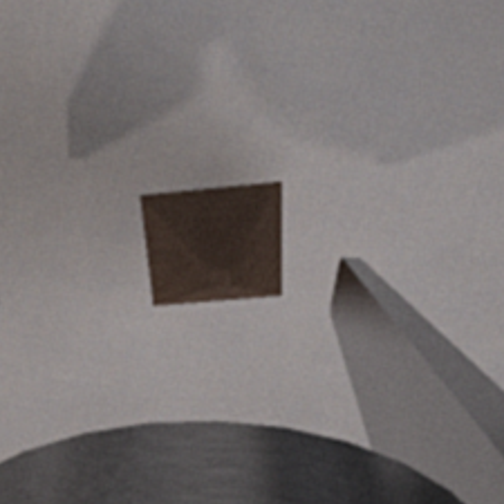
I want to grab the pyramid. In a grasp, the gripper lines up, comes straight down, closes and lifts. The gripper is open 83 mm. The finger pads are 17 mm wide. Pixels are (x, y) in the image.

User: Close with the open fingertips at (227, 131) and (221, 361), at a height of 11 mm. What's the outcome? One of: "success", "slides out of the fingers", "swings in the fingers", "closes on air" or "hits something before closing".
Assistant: slides out of the fingers
